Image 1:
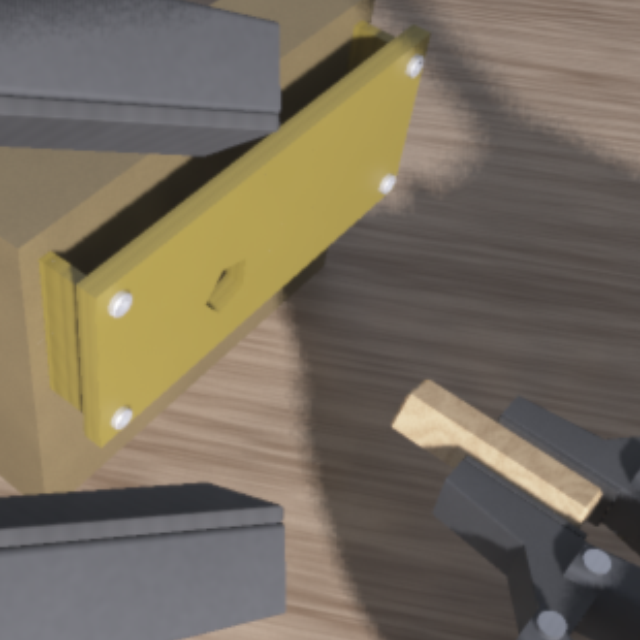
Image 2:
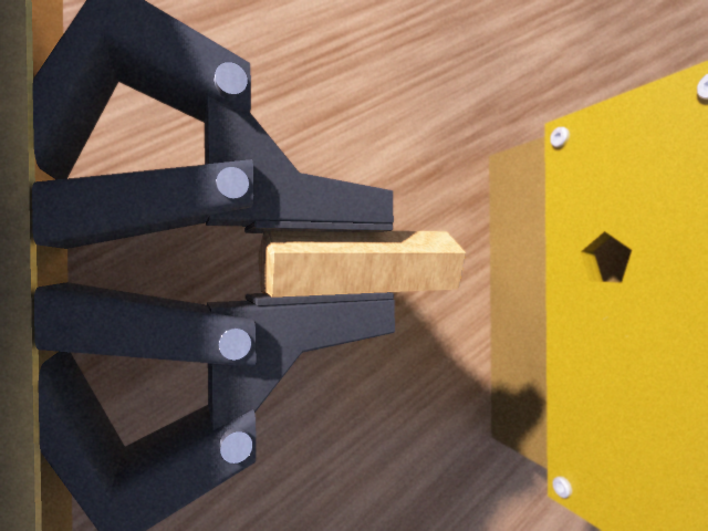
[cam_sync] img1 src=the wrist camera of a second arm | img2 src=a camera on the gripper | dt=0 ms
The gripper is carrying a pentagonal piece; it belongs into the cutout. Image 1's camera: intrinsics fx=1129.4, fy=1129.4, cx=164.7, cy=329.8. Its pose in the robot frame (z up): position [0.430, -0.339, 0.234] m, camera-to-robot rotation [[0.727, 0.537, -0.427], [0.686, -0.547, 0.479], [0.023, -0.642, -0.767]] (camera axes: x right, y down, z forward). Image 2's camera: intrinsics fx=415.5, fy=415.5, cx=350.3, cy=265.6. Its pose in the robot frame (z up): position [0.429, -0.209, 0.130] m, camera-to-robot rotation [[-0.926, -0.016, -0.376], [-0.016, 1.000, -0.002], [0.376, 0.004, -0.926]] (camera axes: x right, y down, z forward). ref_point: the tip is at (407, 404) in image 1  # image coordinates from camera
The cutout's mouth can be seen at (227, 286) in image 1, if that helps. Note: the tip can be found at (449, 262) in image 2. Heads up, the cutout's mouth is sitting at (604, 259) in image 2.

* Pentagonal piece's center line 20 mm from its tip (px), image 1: (498, 464)
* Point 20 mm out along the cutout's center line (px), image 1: (304, 336)
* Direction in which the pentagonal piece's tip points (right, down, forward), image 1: [-0.75, -0.52, 0.41]
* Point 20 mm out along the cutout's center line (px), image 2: (543, 260)
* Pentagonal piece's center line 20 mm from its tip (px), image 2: (359, 264)
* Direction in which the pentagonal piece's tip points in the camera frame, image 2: [0.93, -0.01, 0.38]
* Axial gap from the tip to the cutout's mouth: 44.9 mm
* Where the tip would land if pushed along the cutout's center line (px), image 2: (603, 260)
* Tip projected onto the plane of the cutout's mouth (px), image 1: (228, 287)

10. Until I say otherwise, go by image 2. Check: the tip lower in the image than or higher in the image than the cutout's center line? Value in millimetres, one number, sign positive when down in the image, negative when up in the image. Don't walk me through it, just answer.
0.2

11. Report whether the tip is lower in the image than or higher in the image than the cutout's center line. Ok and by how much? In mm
0.2 mm lower

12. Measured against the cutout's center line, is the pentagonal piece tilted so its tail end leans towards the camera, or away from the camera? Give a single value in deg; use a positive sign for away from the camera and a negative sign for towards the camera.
0

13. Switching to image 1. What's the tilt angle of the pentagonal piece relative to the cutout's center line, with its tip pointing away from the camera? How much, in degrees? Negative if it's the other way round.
0
